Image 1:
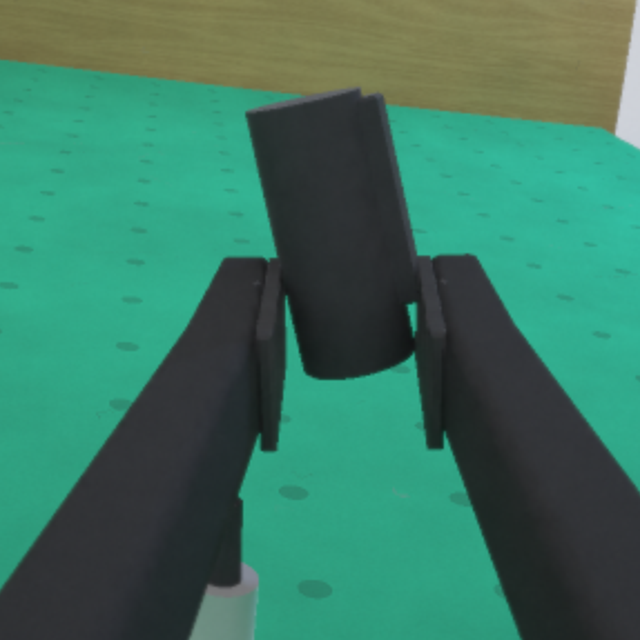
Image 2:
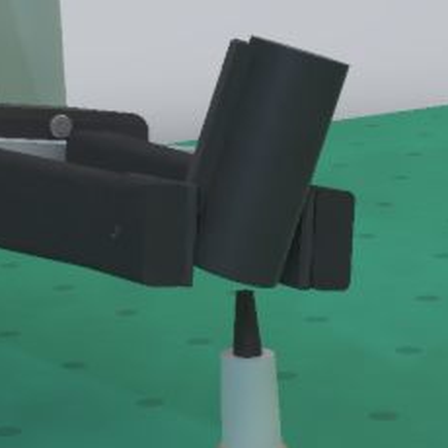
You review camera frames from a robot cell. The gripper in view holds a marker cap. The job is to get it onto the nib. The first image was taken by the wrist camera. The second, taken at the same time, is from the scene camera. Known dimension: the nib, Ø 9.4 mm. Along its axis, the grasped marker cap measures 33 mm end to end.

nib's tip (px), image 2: (244, 291)

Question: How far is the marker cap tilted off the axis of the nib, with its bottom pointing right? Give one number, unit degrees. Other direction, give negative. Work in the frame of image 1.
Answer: 20

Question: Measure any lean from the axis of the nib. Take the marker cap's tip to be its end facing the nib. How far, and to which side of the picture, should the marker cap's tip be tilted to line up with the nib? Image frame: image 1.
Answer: 20° to the left
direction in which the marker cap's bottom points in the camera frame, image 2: [-0.28, 0.95, 0.13]

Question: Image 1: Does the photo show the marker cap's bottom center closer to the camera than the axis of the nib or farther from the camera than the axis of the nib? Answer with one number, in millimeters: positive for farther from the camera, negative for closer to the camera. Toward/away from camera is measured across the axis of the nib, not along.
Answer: 23
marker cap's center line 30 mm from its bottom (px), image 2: (293, 71)
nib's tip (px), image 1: (229, 500)
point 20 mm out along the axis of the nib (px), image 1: (249, 332)
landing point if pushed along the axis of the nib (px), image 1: (349, 429)
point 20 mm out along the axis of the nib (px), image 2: (239, 167)
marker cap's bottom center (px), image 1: (360, 360)
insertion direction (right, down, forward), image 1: [-0.14, 0.99, 0.10]

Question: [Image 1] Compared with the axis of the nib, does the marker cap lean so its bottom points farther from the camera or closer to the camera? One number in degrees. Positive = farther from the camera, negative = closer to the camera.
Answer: -5

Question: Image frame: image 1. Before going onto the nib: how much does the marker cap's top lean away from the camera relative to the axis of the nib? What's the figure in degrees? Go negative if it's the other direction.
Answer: 5
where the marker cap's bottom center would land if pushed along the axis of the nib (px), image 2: (230, 336)
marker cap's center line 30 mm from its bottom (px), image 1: (308, 125)
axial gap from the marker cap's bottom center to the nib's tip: 10 mm

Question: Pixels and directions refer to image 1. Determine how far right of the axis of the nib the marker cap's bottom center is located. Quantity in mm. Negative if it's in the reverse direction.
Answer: 13

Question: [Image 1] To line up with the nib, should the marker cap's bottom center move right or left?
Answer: left
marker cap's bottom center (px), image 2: (227, 271)
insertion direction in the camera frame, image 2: [0.07, 0.99, 0.12]
